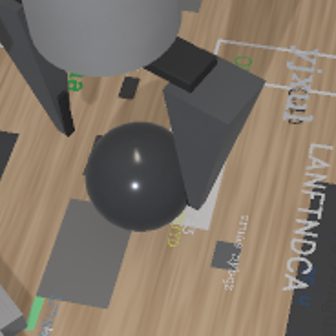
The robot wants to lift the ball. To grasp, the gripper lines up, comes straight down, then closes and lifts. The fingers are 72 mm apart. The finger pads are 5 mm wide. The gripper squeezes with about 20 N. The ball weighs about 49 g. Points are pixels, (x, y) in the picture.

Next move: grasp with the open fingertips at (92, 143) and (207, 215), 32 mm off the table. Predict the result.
It's held firmly, and lifts cleanly.
